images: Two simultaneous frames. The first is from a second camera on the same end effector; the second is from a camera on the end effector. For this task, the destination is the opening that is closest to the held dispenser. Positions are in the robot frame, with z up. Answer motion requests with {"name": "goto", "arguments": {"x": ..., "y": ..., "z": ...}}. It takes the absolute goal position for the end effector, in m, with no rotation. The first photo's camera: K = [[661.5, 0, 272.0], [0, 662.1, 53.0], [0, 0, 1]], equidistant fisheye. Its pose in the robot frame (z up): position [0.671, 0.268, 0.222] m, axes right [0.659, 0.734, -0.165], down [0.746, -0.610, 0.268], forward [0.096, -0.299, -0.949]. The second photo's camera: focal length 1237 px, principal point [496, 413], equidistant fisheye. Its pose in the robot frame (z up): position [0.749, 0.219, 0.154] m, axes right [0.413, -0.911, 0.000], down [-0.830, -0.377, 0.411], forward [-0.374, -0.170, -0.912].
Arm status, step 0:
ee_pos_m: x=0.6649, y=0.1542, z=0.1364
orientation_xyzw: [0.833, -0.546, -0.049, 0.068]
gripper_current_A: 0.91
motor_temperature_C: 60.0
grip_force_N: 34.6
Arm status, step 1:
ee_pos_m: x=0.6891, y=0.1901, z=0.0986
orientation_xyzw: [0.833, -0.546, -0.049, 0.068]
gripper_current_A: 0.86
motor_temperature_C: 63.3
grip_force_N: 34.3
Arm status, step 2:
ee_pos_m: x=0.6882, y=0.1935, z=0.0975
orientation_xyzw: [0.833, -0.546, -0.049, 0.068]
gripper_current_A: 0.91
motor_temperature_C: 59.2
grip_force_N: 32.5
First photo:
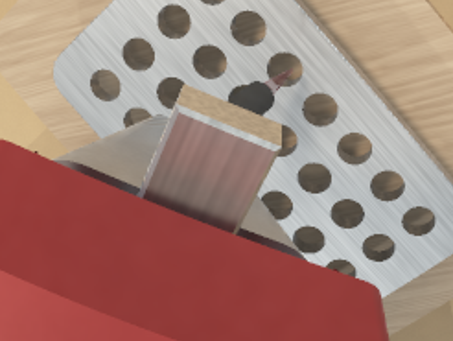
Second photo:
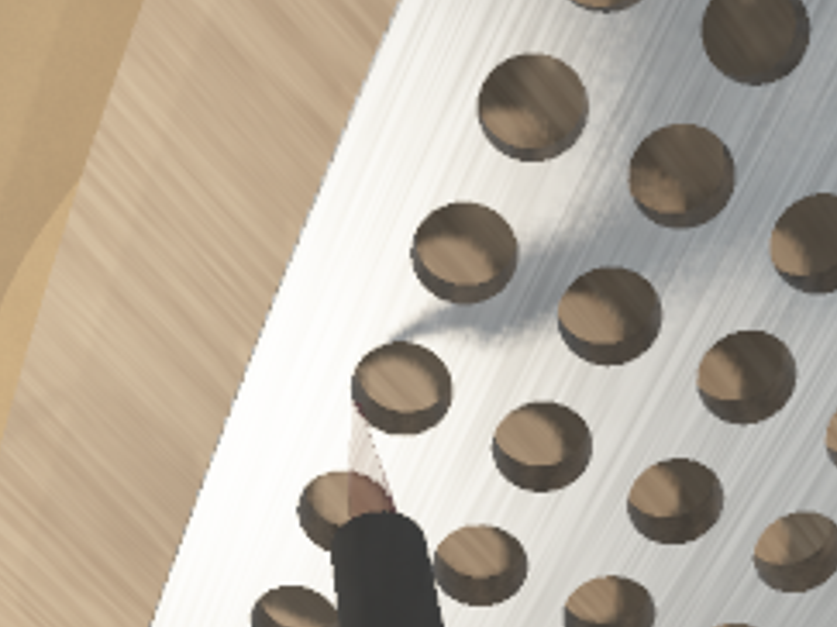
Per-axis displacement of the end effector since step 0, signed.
x=0.0233, y=0.0393, z=-0.0389

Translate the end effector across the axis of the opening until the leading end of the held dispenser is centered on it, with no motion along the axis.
{"name": "goto", "arguments": {"x": 0.6880, "y": 0.1891, "z": 0.0975}}
